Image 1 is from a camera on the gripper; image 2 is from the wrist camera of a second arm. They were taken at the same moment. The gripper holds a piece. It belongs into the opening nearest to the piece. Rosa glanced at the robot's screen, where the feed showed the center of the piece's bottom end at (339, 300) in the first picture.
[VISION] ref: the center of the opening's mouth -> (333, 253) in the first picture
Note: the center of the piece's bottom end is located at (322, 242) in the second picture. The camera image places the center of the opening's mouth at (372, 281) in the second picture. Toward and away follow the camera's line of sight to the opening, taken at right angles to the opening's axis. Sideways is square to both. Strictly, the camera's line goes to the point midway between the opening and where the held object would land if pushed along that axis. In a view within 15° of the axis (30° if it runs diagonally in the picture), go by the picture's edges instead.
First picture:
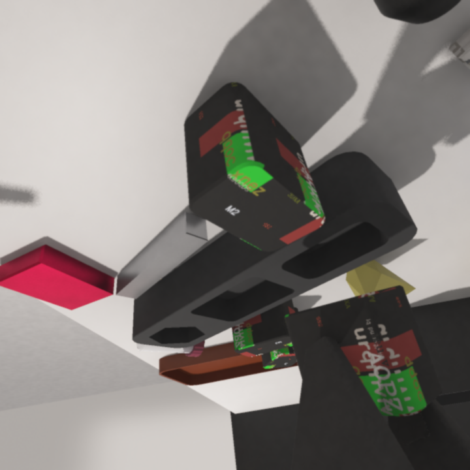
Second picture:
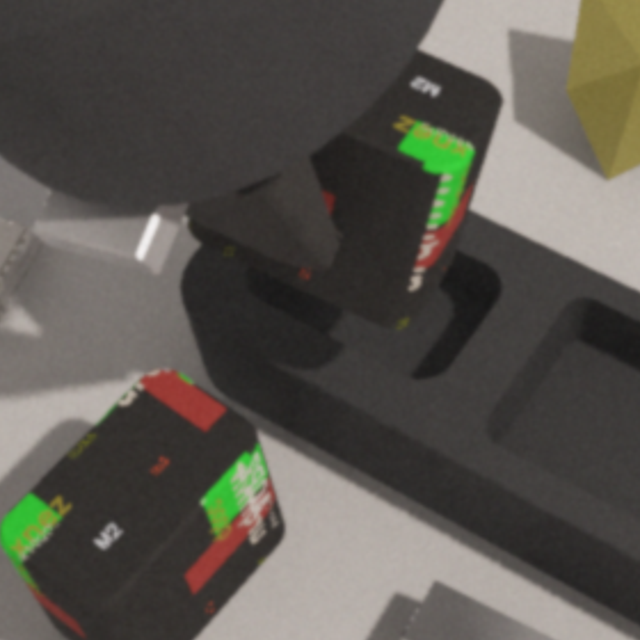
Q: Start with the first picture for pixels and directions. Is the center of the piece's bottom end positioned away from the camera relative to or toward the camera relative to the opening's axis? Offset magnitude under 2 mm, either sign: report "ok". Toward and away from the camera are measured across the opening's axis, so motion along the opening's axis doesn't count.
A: toward
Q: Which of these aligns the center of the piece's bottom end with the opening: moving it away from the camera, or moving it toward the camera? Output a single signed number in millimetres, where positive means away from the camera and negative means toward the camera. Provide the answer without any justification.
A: +9.9
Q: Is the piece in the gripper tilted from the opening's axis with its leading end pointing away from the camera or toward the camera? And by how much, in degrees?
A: 19° toward
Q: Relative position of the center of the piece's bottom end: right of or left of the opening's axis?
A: left
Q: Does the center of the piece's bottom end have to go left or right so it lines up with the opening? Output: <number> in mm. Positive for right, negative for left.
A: +3.7
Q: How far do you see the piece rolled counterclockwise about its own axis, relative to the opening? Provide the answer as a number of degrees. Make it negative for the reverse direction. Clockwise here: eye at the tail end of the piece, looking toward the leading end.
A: +10
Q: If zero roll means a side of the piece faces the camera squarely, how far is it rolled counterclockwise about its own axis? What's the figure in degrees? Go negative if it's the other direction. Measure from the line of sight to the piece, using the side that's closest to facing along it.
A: +35
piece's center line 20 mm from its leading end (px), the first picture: (356, 353)
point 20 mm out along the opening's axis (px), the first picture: (347, 294)
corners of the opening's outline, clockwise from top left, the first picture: (276, 267), (363, 218), (393, 240), (311, 281)
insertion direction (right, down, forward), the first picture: [-0.13, -0.82, 0.56]
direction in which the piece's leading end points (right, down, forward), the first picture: [-0.24, -0.93, 0.27]
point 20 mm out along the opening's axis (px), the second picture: (362, 219)
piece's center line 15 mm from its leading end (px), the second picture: (337, 179)
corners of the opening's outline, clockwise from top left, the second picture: (318, 180), (514, 277), (432, 390), (232, 285)
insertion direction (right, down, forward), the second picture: [0.05, 0.53, 0.85]
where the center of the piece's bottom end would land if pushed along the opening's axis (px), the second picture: (338, 320)
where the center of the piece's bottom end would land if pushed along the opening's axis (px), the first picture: (321, 246)
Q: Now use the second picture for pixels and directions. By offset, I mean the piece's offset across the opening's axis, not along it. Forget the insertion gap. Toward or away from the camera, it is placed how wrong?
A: Too much toward the camera
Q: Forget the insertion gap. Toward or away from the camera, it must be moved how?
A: Away from the camera
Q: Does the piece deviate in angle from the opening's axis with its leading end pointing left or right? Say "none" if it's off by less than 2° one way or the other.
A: left
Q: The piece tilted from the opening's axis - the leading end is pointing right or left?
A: left
